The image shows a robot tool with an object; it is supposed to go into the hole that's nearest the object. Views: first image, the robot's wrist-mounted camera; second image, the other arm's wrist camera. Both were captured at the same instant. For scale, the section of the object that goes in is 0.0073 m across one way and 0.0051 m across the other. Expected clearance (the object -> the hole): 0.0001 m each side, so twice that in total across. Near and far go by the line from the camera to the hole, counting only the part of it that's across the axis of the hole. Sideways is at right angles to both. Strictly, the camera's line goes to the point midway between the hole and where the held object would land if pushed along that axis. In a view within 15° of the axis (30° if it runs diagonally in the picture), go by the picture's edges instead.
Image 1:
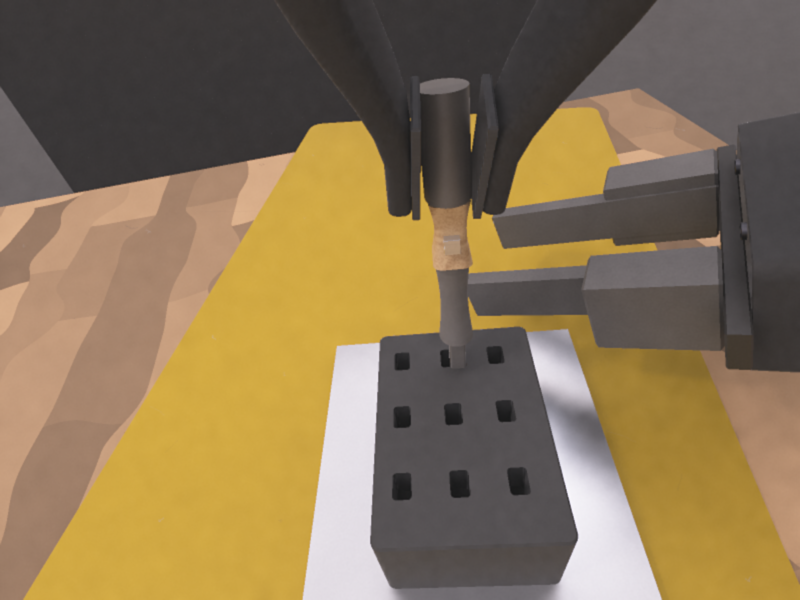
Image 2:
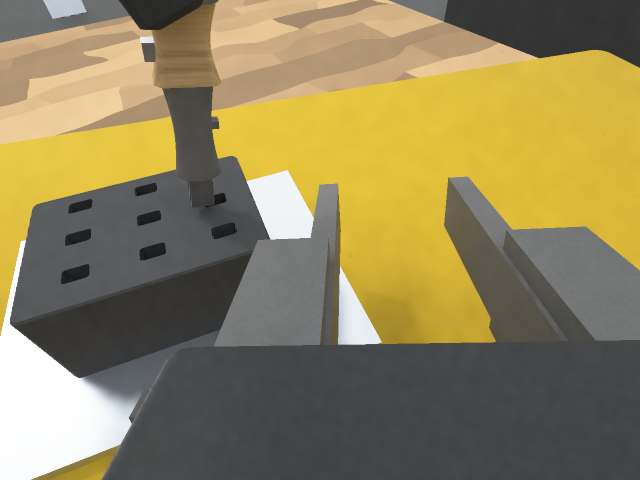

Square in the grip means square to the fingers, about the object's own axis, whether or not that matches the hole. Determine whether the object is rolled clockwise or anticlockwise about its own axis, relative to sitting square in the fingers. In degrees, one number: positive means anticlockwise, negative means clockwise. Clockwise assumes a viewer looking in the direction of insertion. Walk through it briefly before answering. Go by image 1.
Across its bottom, its midline runs from (450, 361) to (465, 360)
Square in the fingers, that would run from (450, 361) to (465, 360)
So it's rolled about 0°
So: 0
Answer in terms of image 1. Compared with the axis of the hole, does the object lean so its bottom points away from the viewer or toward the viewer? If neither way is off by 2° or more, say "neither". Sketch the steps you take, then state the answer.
If it were straight, the object would be seen about 38° from end-on
It's seen about 48° from end-on
Its top leans 48 - 38 = 10° away from the viewer, so its bottom points toward the viewer
So: Toward
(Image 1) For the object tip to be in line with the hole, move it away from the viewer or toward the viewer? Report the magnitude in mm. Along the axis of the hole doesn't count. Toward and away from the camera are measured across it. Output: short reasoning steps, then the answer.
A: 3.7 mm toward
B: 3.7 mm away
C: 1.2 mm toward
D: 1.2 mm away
Image 1: bottom at (457, 361), hole at (448, 358)
Image 2: bottom at (202, 201), hole at (214, 200)
Let g be the gap along the axis, d the offset away from image 1's camera, and s the offset to the right in image 1
s ≈ 3.1 mm
In image 1 it looks -1.1 mm out along the axis: 0.62 g + 0.78 d - 0.01 s = -1.1
In image 2 it looks 0.5 mm out along the axis: 0.78 g - 0.03 d - 0.62 s = 0.5
Solving: g = 3.0 mm, d = -3.7 mm
So: B
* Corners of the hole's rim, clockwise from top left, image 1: (439, 350), (455, 348), (457, 366), (441, 367)
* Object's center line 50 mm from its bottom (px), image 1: (449, 221)
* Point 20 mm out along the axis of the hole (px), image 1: (445, 317)
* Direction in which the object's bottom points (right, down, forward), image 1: [0.11, 0.82, 0.56]
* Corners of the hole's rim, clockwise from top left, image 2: (202, 198), (224, 192), (227, 201), (204, 208)
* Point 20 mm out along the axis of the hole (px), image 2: (198, 149)
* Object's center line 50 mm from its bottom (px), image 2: (181, 35)
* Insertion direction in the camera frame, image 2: [0.04, 0.68, 0.74]
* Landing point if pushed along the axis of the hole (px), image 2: (204, 208)
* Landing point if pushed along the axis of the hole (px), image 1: (458, 366)
